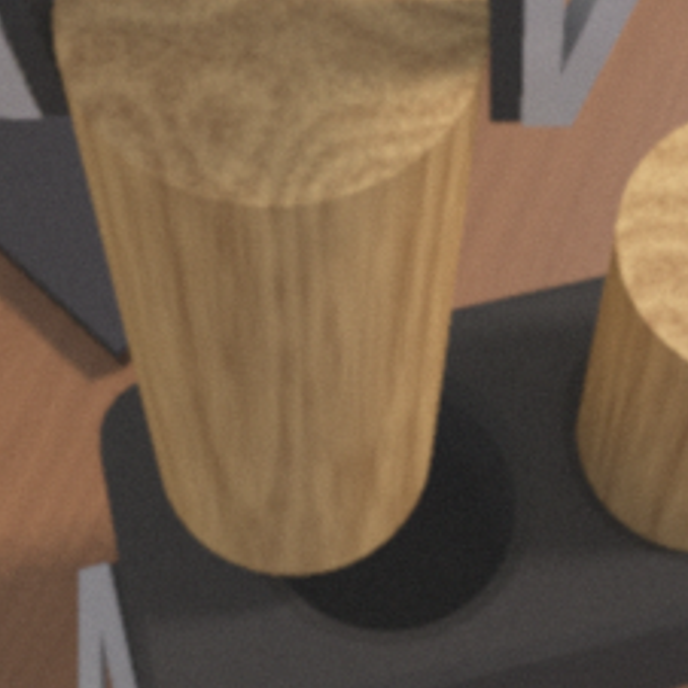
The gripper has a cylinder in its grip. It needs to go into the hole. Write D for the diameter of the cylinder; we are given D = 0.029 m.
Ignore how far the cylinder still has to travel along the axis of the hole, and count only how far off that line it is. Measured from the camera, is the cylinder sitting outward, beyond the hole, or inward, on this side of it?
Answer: Outward
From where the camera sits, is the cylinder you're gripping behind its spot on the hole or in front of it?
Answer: Behind
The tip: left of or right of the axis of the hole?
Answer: left
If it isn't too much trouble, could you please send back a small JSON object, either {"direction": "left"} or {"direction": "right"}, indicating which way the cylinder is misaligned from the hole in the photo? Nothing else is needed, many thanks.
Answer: {"direction": "left"}
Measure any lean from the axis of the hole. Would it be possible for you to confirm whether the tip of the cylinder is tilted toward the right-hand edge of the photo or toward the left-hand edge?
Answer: It is tilted toward the left-hand edge.
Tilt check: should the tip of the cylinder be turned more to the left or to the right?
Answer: right
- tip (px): (295, 443)
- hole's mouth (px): (389, 501)
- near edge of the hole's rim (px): (407, 625)
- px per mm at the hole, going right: 8.8
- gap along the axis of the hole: 14.5 mm
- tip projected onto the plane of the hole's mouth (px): (304, 485)
